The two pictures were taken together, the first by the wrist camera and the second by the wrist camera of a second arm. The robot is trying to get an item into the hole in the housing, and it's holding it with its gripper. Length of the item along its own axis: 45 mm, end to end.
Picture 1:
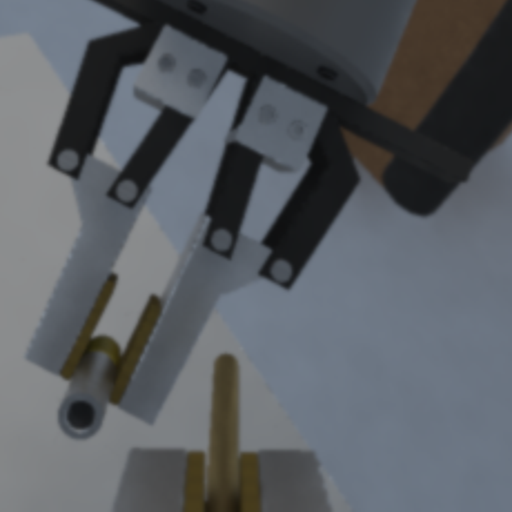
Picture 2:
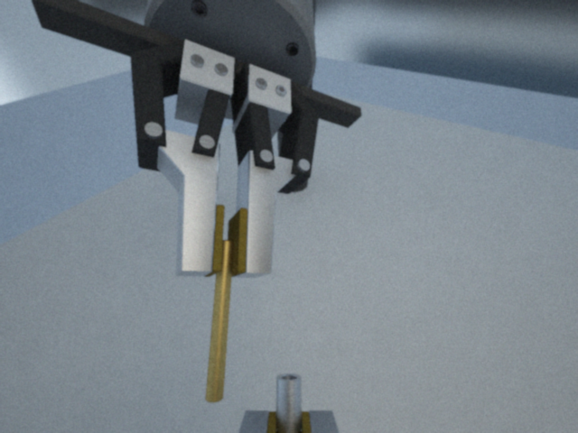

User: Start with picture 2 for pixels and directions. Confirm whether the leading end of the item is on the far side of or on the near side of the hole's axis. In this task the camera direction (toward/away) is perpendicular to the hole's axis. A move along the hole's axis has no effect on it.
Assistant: near side
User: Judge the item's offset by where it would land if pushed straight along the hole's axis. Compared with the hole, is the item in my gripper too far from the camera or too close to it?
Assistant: It's too close to the camera.
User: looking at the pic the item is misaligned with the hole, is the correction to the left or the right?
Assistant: to the right
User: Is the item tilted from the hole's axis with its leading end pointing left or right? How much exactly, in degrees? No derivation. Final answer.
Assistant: 1° left
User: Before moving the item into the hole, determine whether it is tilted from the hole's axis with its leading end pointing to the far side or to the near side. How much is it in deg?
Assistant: 0°
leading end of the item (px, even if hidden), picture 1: x=226, y=365
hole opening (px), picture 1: x=80, y=416
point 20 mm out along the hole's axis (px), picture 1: x=53, y=492
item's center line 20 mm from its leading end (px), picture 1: x=224, y=431
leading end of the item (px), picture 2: x=214, y=399
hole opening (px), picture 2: x=288, y=377
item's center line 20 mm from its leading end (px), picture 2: x=220, y=322
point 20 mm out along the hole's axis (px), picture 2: x=288, y=317
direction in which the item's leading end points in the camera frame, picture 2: [-0.01, 0.96, -0.28]
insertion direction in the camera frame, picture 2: [0.00, 0.96, -0.27]
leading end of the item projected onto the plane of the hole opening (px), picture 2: x=214, y=400
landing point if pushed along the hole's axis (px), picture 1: x=226, y=364
